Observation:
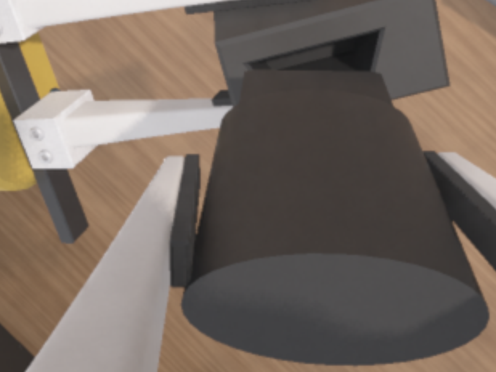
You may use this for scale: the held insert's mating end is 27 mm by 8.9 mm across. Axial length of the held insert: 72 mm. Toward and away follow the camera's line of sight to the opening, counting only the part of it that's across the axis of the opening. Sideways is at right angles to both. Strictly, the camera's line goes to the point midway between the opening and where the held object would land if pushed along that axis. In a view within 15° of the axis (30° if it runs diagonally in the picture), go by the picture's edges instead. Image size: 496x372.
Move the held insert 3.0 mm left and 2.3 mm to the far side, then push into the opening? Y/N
No. That move goes the wrong way. Tilt the held insert's back end 4 degrees right and 4 degrees to the far side, pivoting on its tip. Twist it 14 degrees counterclockwise, as seen from its back end. Move the held insert 3.0 mm right and 2.3 mm to the far side. Then push it straight in.
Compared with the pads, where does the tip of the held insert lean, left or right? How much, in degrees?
Right, 5 degrees
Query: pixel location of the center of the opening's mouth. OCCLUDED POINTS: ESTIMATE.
(319, 70)
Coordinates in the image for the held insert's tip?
(311, 88)
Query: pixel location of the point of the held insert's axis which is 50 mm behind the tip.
(323, 211)
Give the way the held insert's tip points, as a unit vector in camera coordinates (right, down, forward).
[0.08, -0.31, 0.95]
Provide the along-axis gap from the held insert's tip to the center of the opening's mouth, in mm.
13.5 mm
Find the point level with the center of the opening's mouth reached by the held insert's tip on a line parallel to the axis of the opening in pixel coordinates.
(303, 65)
